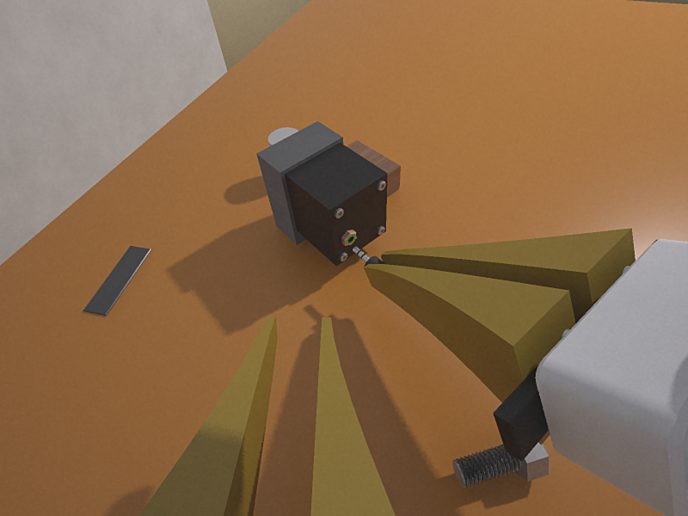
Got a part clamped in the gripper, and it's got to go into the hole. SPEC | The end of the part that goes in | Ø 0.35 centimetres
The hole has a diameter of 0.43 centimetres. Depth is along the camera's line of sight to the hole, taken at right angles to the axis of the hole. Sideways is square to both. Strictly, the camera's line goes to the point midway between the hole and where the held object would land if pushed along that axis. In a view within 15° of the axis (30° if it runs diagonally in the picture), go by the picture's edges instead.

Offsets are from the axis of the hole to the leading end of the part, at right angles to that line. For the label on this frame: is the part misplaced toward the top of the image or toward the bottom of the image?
Bottom
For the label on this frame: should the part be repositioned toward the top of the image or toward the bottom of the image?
Top
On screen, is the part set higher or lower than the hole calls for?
lower
